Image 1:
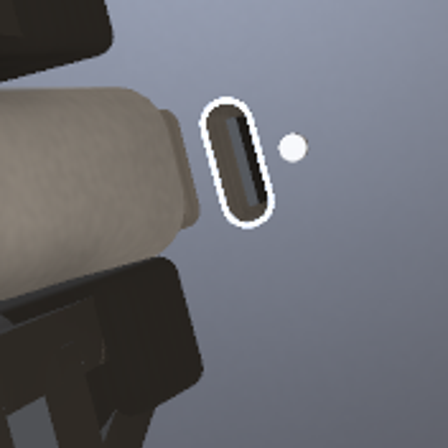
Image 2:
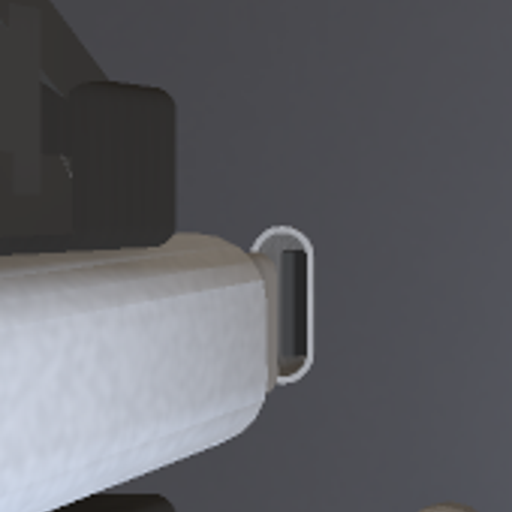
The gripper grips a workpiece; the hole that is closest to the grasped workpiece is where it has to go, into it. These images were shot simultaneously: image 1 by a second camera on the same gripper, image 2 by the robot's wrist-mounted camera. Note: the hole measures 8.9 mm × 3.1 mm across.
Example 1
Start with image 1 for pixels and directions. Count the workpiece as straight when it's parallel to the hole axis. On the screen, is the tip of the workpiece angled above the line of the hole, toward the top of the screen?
No
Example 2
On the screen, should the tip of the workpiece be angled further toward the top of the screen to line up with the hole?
Yes
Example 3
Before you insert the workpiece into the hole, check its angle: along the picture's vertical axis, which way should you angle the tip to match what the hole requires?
Up
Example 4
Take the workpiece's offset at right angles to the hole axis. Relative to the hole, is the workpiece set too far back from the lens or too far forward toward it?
Too far back from the lens, 1 mm.
